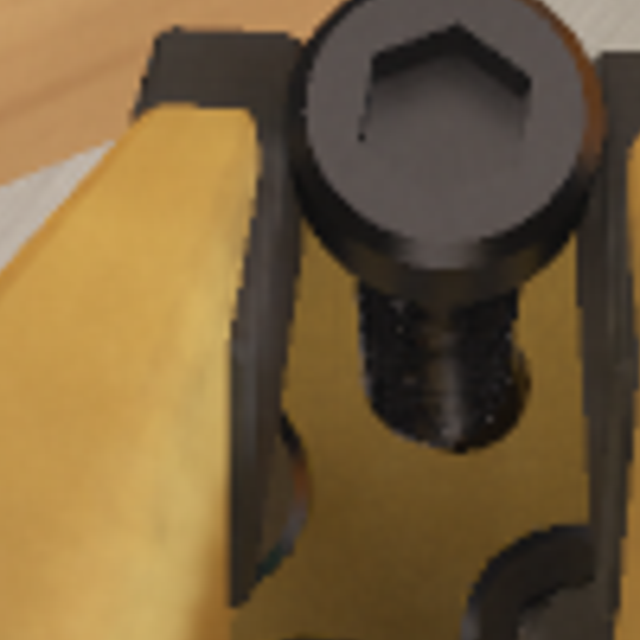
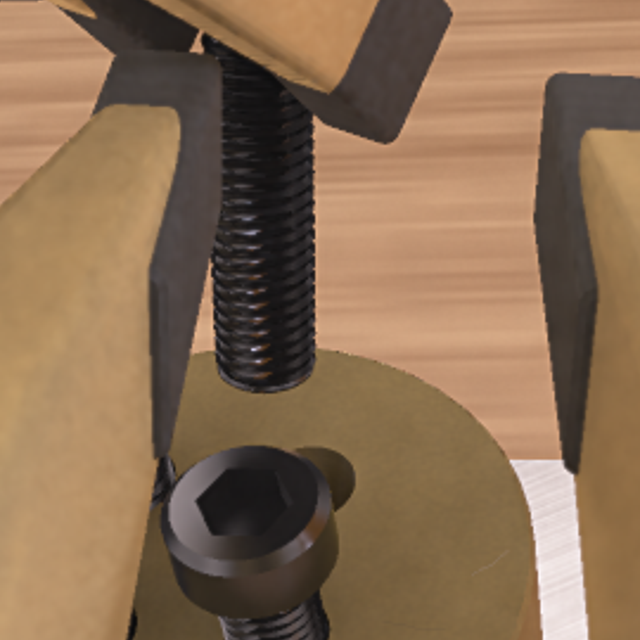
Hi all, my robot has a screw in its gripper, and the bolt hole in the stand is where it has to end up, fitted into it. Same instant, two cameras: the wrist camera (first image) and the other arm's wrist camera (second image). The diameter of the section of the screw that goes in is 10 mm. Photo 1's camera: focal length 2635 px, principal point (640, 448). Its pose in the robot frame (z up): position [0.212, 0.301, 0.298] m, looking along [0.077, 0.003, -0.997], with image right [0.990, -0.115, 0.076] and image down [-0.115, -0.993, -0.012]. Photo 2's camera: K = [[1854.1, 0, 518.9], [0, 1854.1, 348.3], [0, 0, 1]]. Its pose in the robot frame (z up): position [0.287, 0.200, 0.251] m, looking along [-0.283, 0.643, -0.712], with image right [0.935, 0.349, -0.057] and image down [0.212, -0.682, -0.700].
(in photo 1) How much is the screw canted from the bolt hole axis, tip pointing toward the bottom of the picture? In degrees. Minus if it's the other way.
13
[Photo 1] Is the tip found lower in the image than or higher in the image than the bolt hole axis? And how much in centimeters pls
0.0 cm
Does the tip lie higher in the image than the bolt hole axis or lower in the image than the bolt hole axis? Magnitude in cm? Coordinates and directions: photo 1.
0.0 cm
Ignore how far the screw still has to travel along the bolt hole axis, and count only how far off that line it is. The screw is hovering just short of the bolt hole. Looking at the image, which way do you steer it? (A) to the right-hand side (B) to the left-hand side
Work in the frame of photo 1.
A
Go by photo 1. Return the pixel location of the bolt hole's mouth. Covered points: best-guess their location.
(459, 382)
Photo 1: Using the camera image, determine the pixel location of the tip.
(434, 376)
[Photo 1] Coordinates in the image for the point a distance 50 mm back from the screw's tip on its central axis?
(445, 112)
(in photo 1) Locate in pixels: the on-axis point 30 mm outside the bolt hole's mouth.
(463, 365)
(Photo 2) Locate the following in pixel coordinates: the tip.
(266, 367)
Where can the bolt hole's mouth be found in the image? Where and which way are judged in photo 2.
(306, 483)
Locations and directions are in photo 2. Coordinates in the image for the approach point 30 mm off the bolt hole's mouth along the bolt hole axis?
(262, 275)
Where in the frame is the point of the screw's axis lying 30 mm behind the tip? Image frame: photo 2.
(258, 93)
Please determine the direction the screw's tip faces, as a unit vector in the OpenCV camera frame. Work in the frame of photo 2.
[-0.06, 0.82, 0.57]
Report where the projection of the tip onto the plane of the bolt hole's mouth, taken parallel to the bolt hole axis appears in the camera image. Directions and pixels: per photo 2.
(290, 479)
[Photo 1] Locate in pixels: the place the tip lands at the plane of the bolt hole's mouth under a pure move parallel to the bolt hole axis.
(435, 385)
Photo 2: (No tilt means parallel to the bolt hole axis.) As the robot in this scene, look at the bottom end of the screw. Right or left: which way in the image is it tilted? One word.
left
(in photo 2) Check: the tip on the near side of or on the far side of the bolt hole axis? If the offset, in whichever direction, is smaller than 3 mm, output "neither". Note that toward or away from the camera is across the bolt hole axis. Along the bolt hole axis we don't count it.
neither
